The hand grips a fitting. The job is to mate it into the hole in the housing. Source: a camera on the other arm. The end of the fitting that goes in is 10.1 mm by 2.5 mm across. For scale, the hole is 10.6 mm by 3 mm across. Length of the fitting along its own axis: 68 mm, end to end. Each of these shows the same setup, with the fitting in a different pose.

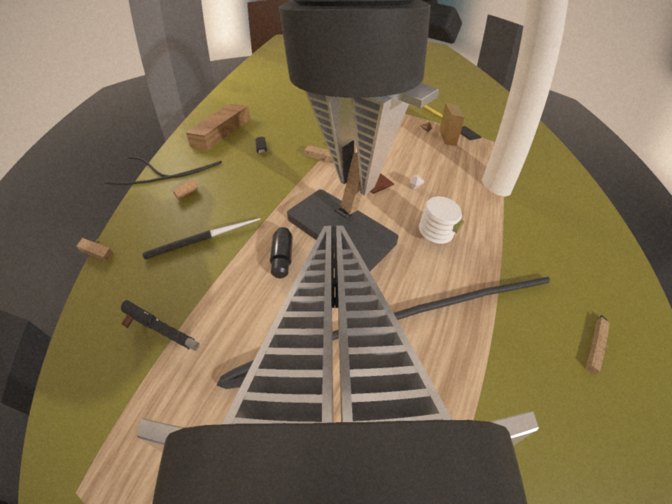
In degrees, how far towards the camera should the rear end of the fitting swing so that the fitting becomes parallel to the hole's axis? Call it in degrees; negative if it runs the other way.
-5.6
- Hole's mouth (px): [343, 211]
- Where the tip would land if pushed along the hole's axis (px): [347, 215]

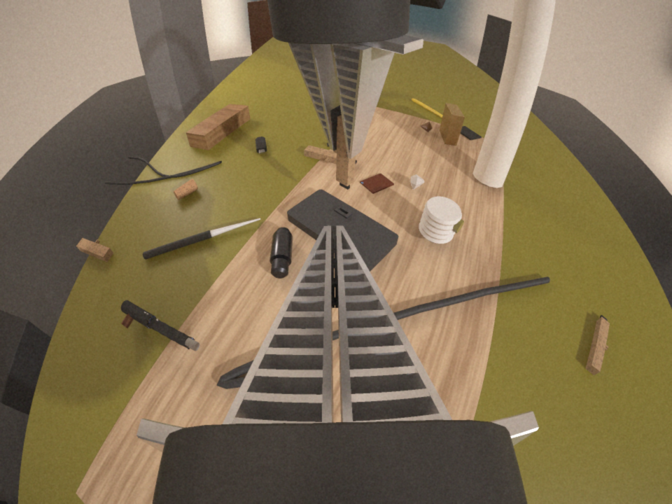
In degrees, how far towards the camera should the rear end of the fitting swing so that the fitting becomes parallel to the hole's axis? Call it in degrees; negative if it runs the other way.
0.0
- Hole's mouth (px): [343, 211]
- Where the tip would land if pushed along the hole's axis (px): [343, 211]

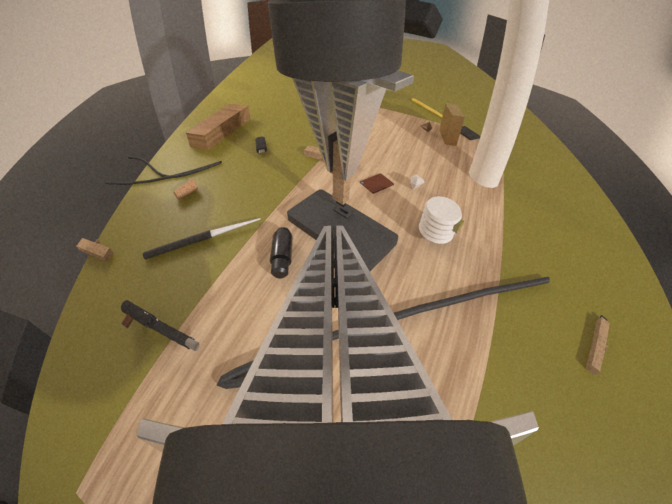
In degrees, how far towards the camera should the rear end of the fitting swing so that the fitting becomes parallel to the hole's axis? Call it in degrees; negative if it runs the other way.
0.0
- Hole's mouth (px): [343, 211]
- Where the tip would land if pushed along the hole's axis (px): [340, 207]

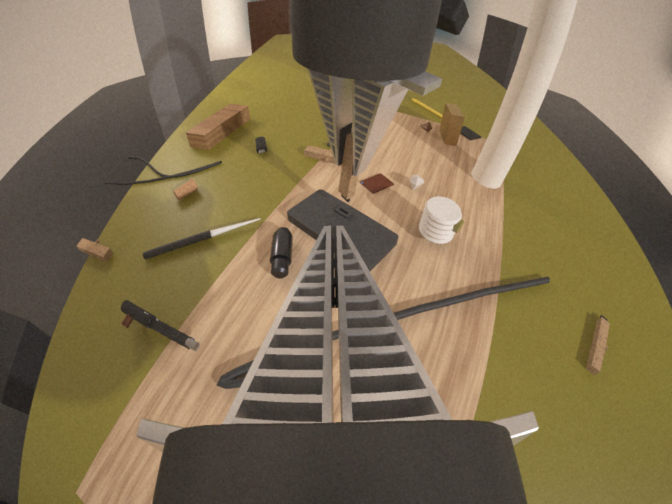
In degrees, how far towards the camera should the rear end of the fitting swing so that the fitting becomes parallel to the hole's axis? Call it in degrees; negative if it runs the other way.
-3.3
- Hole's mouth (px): [343, 211]
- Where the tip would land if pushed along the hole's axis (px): [344, 210]

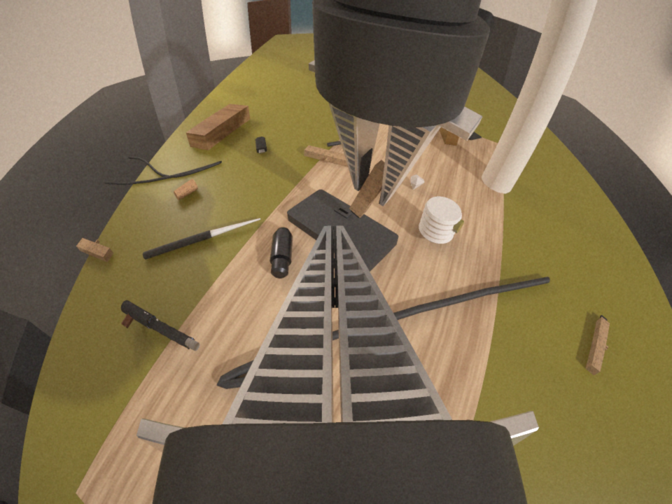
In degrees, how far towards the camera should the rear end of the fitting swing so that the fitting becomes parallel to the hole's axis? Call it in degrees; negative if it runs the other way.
-14.1
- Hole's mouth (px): [343, 211]
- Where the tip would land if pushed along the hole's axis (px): [354, 220]

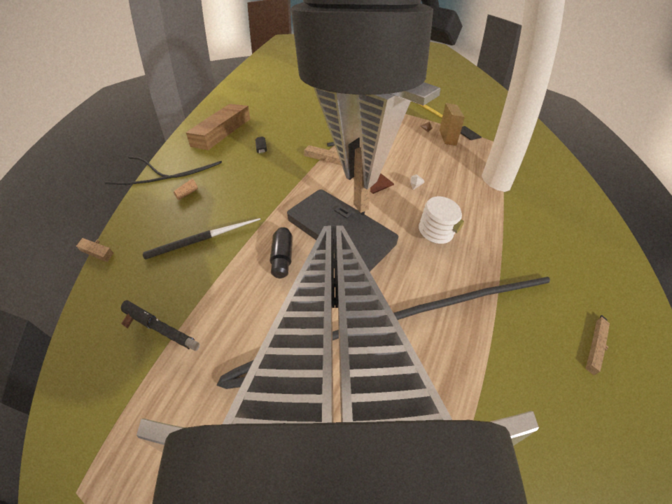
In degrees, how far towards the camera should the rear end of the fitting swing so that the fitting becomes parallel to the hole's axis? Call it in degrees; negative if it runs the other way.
0.0
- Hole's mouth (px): [343, 211]
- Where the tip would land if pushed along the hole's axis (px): [360, 212]
